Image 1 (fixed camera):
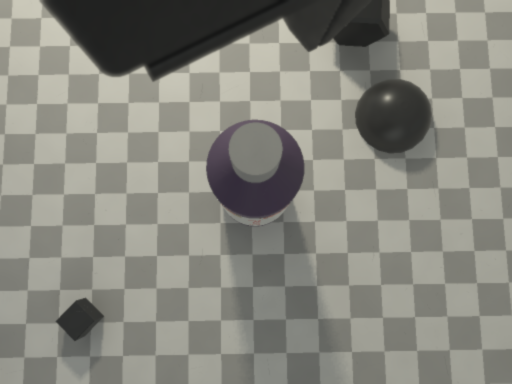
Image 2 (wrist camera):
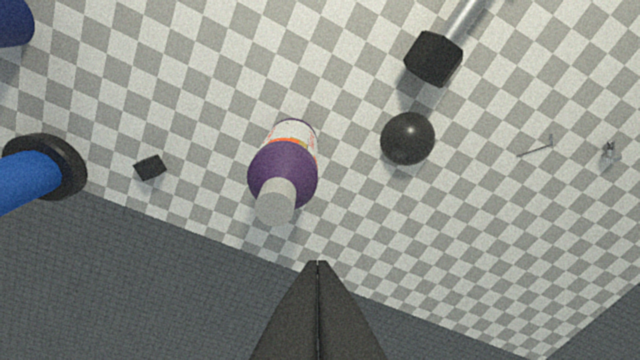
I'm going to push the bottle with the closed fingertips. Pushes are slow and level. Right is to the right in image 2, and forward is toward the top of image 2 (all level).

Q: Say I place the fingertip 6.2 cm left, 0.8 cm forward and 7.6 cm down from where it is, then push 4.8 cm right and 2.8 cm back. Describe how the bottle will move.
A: It starts to tip over.
